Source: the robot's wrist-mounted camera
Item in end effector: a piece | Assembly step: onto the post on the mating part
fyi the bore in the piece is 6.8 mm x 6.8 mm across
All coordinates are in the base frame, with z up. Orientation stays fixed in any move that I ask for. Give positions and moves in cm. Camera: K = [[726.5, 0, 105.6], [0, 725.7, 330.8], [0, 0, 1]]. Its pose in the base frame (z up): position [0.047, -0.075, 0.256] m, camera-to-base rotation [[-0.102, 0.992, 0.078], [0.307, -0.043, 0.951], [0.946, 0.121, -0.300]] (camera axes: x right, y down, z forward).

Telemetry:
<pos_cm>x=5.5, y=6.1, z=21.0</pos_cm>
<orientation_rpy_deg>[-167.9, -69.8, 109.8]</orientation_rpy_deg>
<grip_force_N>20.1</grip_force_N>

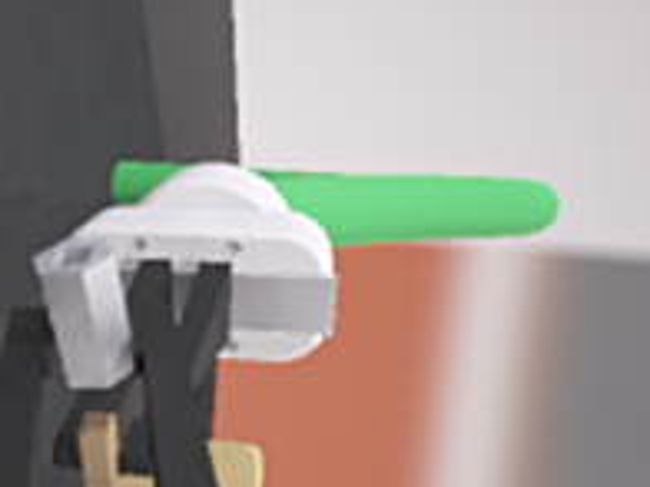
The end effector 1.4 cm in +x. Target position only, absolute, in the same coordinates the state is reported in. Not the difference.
x=6.9, y=6.1, z=21.0
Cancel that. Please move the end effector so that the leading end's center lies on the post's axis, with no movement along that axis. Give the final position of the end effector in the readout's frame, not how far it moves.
x=5.5, y=6.1, z=20.8
